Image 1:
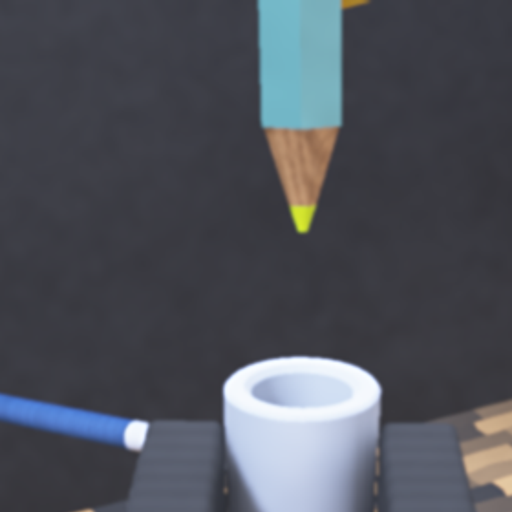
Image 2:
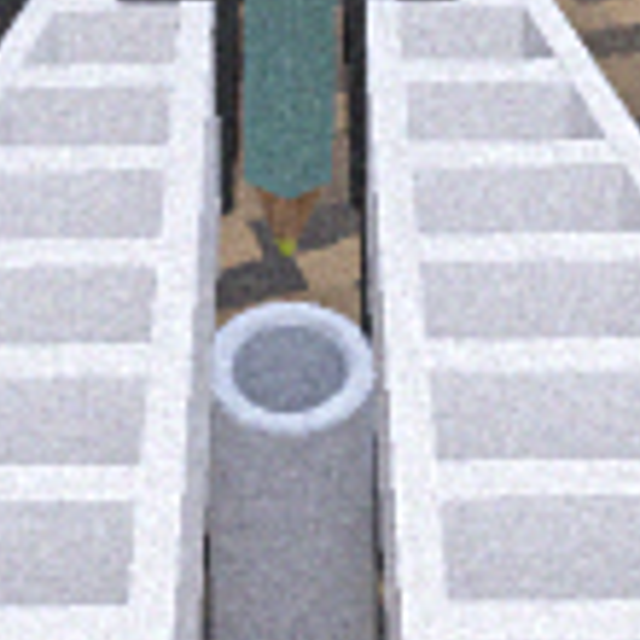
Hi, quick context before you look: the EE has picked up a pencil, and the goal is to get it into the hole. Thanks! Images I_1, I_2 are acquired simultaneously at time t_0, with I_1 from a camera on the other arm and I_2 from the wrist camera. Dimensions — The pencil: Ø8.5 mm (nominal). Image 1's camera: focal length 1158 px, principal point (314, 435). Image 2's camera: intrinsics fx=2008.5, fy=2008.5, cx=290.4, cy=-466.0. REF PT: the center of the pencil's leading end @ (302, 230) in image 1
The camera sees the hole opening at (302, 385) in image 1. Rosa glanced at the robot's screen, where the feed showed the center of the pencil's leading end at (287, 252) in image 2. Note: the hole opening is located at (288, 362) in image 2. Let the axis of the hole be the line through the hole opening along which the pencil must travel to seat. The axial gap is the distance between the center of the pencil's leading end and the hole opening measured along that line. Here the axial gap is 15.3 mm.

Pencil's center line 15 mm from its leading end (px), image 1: (300, 71)
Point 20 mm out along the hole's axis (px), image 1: (304, 190)
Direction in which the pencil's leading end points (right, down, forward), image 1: [0.01, 0.93, 0.37]
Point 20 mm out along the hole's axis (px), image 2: (284, 188)
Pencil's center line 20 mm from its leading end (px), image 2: (289, 73)
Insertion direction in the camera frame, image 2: [0.02, 0.92, 0.38]
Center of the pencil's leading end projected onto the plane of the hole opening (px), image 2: (290, 386)
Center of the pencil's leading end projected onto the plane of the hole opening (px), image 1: (301, 374)

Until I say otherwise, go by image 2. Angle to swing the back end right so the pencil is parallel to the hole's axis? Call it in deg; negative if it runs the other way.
-1

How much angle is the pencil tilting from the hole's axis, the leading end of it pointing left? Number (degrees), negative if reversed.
+1

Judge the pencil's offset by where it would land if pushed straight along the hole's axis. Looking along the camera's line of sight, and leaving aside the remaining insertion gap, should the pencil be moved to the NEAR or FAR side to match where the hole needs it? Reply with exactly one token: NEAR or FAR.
FAR

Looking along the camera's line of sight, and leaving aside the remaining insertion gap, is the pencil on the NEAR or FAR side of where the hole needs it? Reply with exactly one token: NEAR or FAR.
NEAR

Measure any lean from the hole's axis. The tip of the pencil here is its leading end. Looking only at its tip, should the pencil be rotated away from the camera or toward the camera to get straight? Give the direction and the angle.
Toward the camera, 3°

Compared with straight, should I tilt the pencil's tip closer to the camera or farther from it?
Closer to the camera.
